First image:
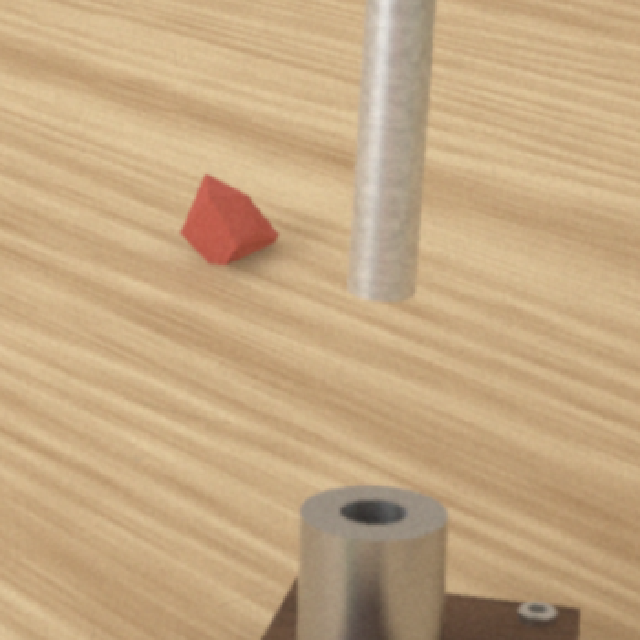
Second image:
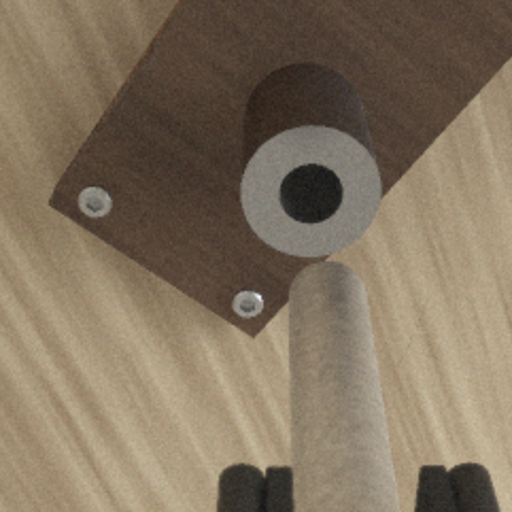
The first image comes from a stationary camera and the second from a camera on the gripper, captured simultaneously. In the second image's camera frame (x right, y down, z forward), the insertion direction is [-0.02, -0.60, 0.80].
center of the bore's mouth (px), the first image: [373, 512]
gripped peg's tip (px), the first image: [381, 291]
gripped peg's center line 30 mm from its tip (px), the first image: [398, 42]
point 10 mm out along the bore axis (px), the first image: [375, 434]
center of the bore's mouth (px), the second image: [311, 194]
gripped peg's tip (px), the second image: [327, 296]
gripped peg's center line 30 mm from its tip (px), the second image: [341, 472]
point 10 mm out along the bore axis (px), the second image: [314, 229]
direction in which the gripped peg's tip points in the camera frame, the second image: [0.00, -0.56, 0.83]
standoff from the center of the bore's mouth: 28.2 mm
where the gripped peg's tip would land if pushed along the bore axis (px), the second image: [314, 184]
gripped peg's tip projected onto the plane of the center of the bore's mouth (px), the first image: [375, 516]

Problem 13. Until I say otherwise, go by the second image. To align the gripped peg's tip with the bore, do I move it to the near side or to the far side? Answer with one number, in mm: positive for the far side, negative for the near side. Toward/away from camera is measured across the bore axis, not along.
1.3

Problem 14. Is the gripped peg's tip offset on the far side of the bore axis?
no

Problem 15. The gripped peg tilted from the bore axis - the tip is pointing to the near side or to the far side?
far side

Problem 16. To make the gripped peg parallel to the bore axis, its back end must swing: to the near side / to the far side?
far side

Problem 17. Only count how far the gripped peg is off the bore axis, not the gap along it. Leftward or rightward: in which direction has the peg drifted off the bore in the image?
Rightward

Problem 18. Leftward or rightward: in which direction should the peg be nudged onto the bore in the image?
Leftward

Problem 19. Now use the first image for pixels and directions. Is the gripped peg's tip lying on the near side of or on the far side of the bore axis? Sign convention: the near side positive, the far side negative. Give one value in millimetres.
1.4

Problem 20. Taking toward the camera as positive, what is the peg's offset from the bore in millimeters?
1.4 mm
